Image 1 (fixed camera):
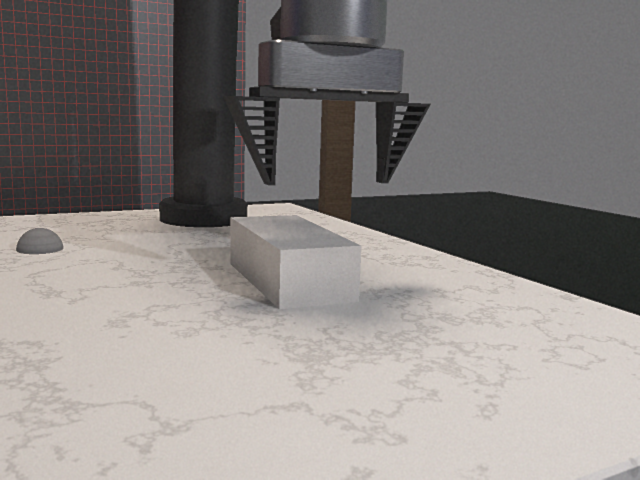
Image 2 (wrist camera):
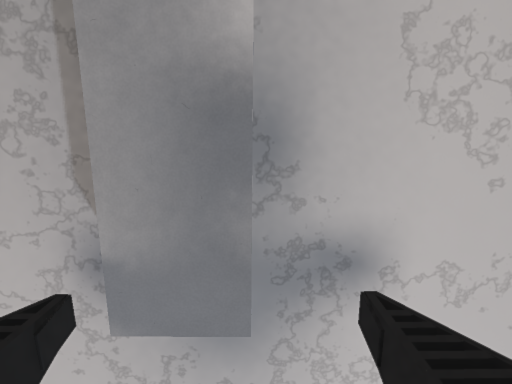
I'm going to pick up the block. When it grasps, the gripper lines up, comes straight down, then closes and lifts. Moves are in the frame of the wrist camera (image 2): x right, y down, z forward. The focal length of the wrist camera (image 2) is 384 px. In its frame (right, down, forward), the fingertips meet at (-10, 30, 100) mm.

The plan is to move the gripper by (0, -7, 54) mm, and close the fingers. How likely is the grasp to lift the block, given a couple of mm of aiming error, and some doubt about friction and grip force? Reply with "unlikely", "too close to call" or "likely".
unlikely

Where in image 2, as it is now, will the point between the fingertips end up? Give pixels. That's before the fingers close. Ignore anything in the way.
(230, 251)

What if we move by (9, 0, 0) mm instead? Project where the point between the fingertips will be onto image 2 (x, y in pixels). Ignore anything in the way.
(251, 308)

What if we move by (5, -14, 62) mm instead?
(244, 231)

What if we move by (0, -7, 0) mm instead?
(216, 282)
